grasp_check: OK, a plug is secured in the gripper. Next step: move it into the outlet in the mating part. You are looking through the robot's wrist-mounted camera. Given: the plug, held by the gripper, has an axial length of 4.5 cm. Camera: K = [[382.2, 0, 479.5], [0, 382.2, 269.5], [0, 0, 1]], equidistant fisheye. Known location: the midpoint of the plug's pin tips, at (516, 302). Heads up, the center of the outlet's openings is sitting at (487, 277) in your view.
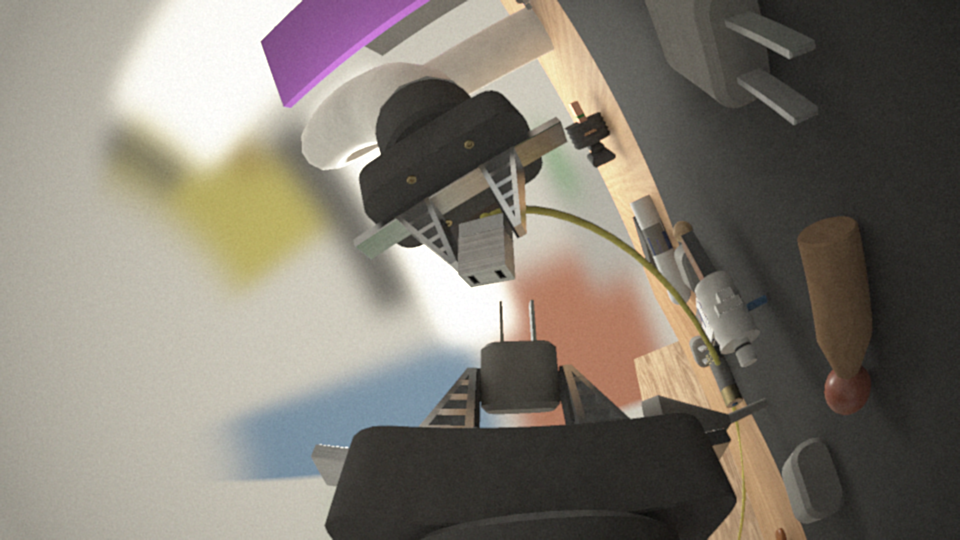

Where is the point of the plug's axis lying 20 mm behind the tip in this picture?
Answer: (518, 349)
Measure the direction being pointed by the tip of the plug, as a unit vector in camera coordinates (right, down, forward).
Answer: [-0.01, -0.87, 0.49]
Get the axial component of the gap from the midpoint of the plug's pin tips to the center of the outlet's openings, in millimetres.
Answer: 15.4
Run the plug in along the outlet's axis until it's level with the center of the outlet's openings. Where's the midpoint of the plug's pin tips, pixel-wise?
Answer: (514, 270)
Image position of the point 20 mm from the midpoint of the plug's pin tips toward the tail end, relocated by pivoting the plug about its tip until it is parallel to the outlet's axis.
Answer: (518, 349)
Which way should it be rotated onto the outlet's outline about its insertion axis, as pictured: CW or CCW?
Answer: CCW
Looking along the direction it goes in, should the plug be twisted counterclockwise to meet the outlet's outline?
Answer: Yes.
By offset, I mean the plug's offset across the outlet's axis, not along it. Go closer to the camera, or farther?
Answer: Farther.
